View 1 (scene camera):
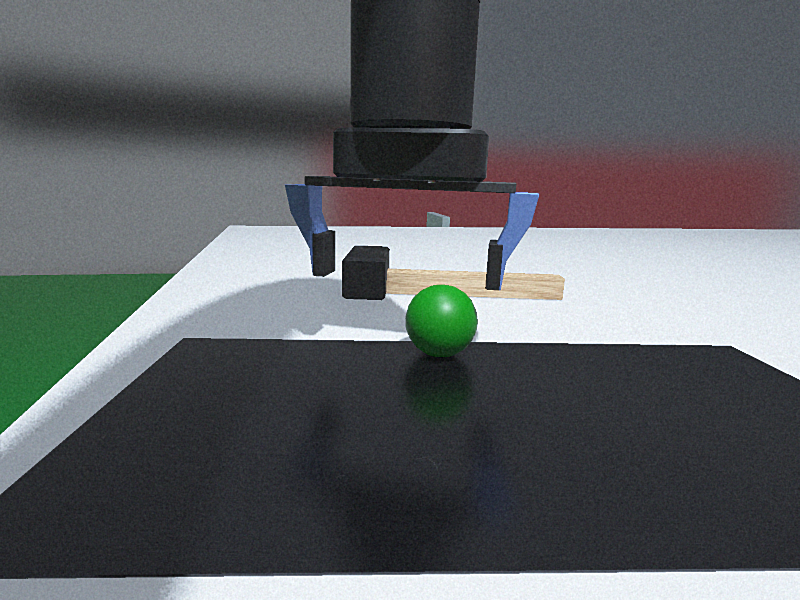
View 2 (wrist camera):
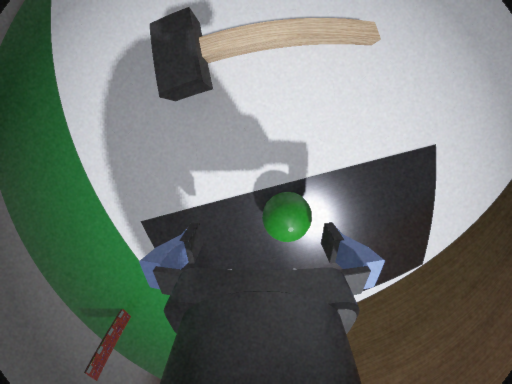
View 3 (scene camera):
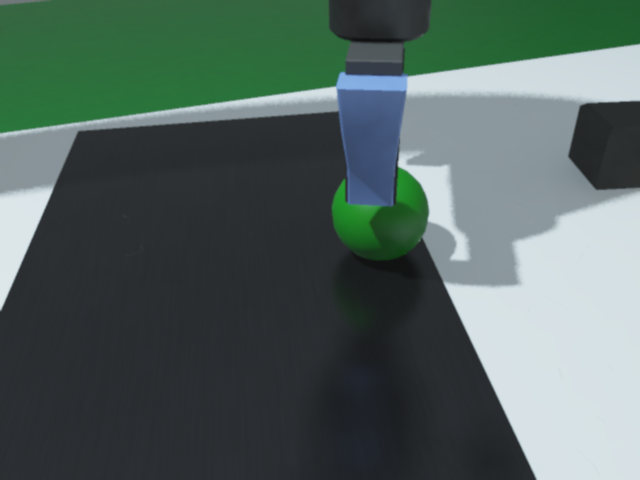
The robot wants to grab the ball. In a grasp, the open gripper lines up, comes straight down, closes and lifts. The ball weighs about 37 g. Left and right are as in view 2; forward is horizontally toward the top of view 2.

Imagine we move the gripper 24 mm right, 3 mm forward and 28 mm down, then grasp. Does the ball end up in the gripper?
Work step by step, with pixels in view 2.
Open fingertips: (232, 218) and (337, 216)
Their height above the table: 24 mm
Way in: clear.
The fingers overlap it by 25 mm from their tips.
Width at the pads: 48 mm
Once gripped, the pads press on it head-on.
Weight: about 37 g
Center of mass: (287, 216), 1 mm horizontally from the middle of where it's gripped
The pads can hold that.
Answer: Yes
